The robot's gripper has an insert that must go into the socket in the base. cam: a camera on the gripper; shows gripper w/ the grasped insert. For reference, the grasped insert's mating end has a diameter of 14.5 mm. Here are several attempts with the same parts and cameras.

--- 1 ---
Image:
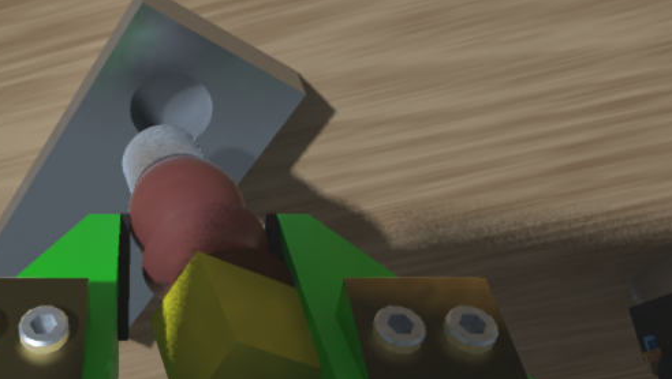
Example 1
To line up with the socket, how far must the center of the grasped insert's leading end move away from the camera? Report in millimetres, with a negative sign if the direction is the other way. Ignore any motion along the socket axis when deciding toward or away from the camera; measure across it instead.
-1
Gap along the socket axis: 17 mm

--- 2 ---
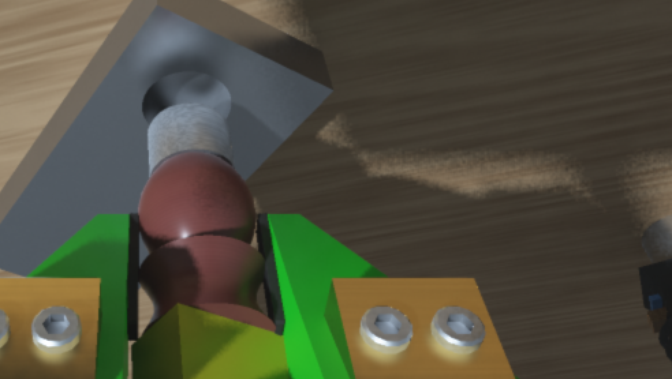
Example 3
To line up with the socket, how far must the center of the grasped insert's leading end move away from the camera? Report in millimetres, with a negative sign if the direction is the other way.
0
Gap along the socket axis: 7 mm

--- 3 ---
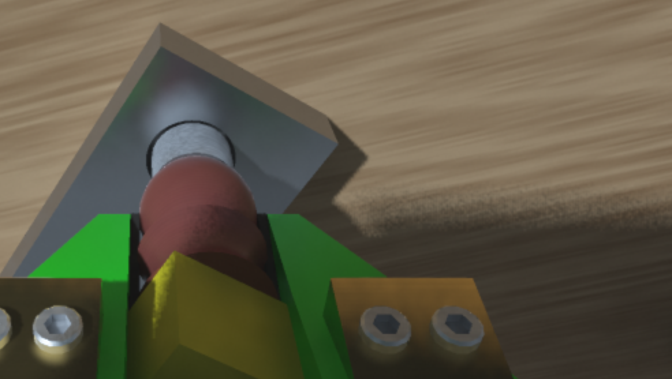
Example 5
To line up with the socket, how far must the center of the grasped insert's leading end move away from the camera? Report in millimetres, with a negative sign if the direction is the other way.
1
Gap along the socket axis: 0 mm

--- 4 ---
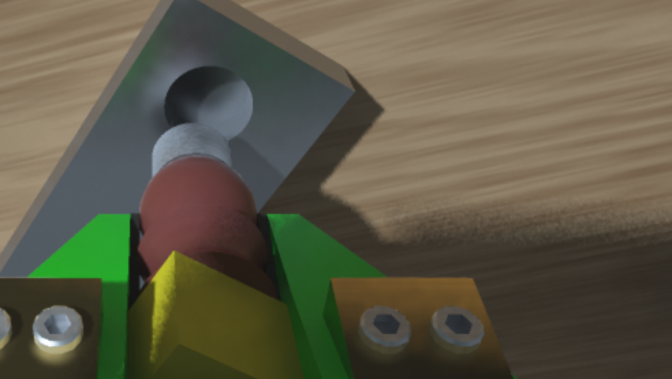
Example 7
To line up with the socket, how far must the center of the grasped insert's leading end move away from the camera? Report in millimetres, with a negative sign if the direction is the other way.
-7
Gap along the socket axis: 7 mm

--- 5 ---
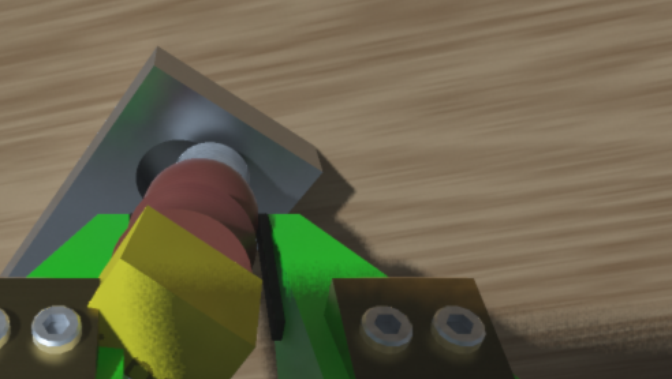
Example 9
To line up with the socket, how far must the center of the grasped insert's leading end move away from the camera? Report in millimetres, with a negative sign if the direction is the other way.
2
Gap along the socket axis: 3 mm

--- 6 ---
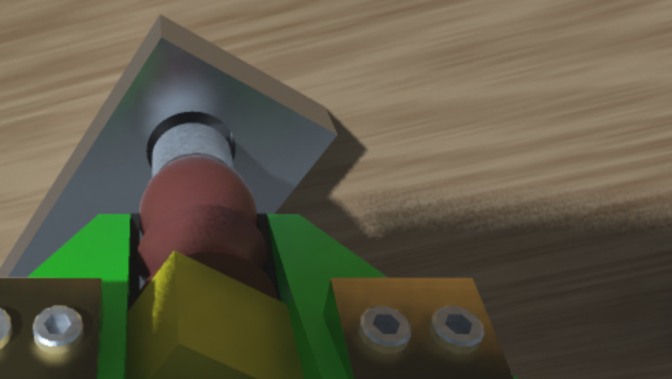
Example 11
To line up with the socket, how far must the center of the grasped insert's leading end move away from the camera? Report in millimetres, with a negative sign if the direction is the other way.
0
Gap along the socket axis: 2 mm

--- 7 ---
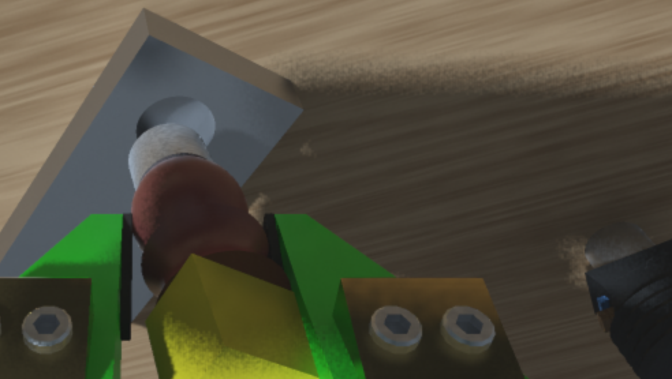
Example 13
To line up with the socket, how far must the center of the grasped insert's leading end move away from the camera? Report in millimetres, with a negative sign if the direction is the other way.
8
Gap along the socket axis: 19 mm

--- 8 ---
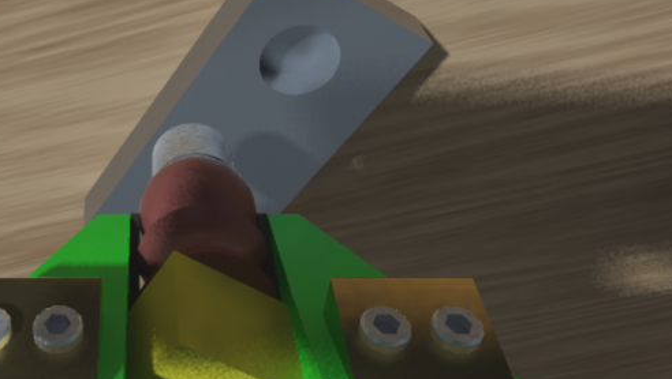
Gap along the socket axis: 23 mm
